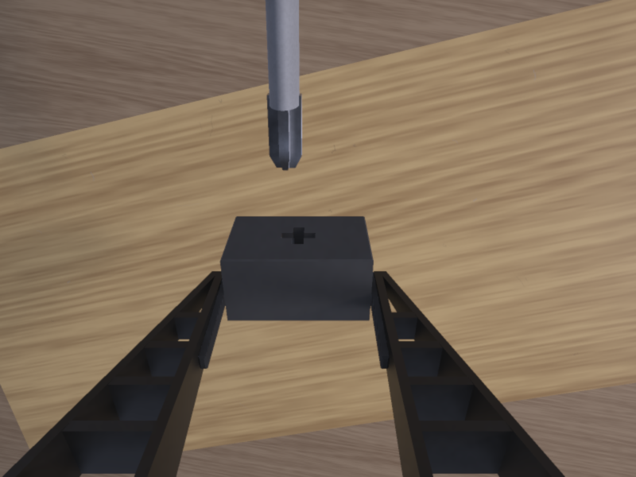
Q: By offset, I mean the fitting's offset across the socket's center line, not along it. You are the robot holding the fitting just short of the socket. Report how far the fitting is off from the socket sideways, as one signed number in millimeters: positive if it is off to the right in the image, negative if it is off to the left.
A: -3.3 mm
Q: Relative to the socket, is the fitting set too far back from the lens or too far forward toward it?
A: Too far back from the lens, 16.1 mm.
